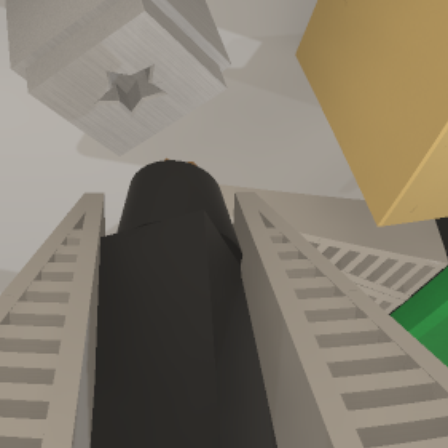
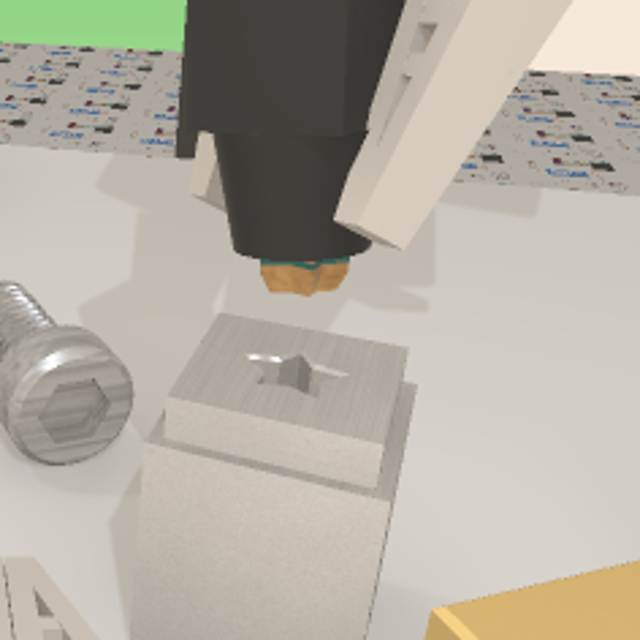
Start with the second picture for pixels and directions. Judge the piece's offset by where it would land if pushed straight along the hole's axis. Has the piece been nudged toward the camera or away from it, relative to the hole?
Toward it

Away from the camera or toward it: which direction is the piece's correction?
Away from the camera.

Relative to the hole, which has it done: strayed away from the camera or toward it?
toward

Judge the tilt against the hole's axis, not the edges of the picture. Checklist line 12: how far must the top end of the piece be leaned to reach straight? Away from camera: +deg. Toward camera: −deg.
-9.8°

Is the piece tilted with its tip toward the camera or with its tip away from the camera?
It's tilted 9.8° with its tip toward the camera.

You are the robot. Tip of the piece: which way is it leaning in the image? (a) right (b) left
a

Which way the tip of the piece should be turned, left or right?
It should be turned to the left.

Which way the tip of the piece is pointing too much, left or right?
It points too much to the right.
